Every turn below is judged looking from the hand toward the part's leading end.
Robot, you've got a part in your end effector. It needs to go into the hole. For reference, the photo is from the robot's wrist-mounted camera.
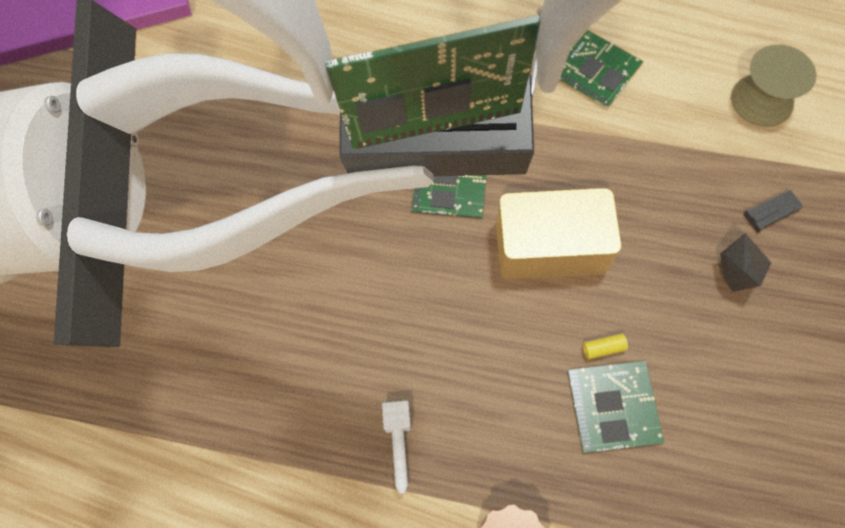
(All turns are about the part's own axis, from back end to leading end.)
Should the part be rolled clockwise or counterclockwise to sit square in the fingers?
clockwise

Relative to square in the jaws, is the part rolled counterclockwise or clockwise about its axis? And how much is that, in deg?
10 deg counterclockwise
